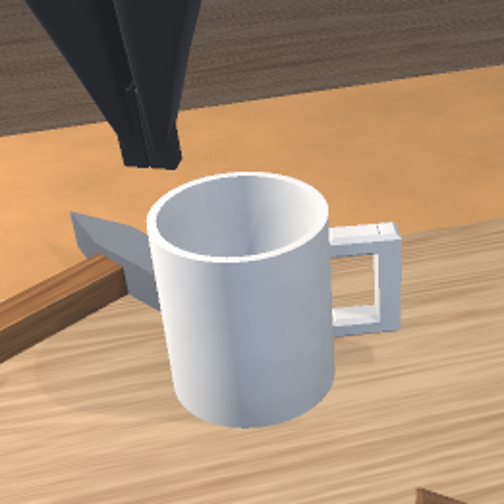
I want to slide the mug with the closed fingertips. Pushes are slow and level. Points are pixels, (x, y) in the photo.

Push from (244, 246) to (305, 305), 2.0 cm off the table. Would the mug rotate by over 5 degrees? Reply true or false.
true
